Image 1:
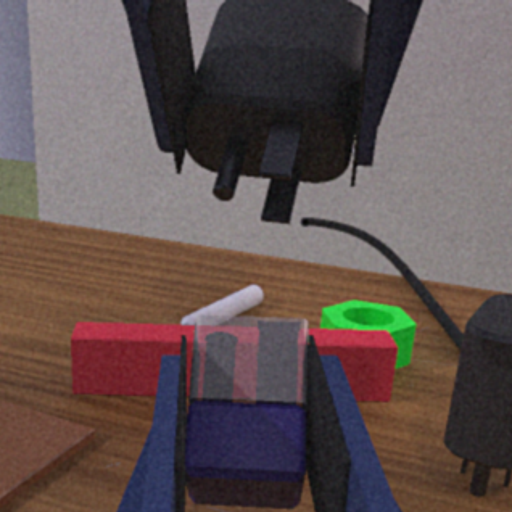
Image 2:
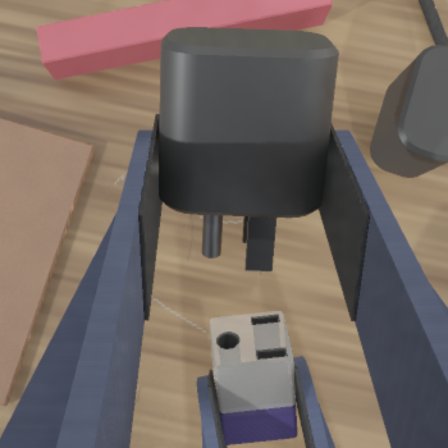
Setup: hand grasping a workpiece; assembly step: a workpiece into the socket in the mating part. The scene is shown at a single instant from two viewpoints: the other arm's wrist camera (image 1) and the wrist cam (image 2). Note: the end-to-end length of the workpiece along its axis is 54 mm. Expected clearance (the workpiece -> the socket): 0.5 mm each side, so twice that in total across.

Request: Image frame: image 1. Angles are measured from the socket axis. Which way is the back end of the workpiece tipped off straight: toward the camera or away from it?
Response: The back end is tipped away from the camera.
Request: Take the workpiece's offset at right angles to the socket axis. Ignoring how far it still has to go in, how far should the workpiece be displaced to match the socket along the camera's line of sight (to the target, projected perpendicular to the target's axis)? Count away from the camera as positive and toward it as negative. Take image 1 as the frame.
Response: +4 mm
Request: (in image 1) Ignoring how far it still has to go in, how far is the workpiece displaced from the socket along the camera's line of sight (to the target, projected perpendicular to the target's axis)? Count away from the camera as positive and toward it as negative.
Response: -4 mm
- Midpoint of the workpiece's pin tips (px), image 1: [250, 197]
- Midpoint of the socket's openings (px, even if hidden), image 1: [251, 340]
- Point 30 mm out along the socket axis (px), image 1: [257, 216]
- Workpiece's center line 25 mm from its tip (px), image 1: [272, 116]
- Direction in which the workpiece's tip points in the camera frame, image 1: [-0.22, 0.84, -0.50]
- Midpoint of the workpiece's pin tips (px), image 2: [235, 255]
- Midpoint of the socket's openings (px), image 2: [249, 338]
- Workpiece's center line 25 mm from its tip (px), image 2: [241, 160]
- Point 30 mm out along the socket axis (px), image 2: [240, 248]
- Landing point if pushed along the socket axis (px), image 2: [245, 350]
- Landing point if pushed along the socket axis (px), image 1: [243, 329]
